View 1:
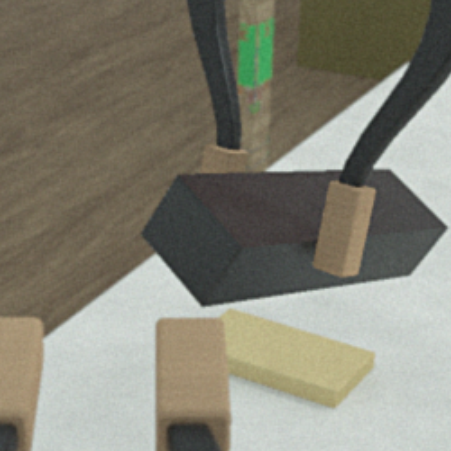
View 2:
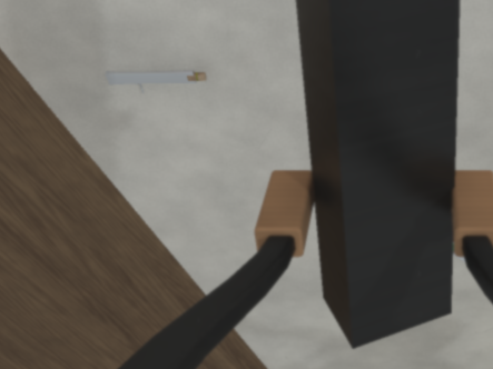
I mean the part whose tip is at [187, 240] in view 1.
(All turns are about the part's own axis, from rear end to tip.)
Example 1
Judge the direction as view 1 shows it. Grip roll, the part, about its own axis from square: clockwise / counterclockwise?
Clockwise
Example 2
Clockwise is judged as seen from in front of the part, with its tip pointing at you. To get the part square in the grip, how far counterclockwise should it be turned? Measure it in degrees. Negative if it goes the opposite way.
27
